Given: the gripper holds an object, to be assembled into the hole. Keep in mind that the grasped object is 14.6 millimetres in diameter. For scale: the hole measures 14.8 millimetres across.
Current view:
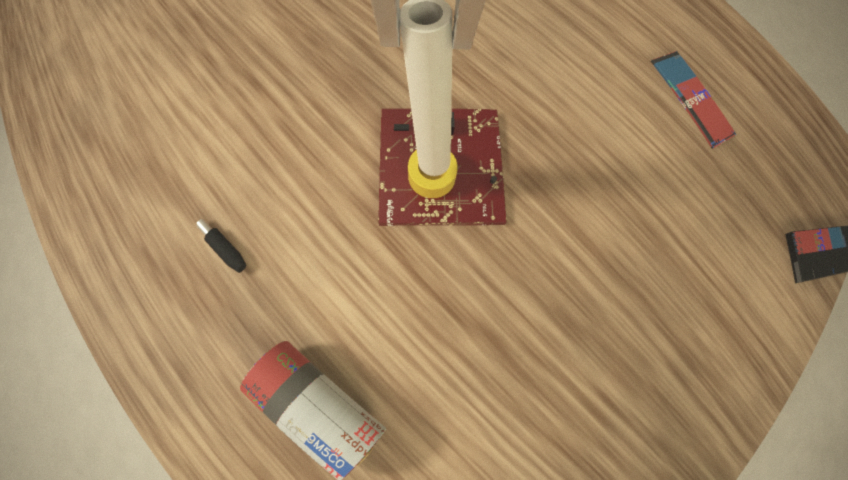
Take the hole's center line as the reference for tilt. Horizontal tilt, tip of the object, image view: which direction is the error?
Right
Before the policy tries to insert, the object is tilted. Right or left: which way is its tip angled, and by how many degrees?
Right, 4 degrees
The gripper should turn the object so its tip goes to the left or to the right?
So the tip goes to the left.
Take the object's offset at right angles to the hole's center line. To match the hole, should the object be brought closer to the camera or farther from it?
Farther
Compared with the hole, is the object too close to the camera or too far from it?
Too close
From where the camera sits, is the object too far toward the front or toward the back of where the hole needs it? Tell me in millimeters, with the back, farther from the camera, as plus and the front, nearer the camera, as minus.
-5 mm
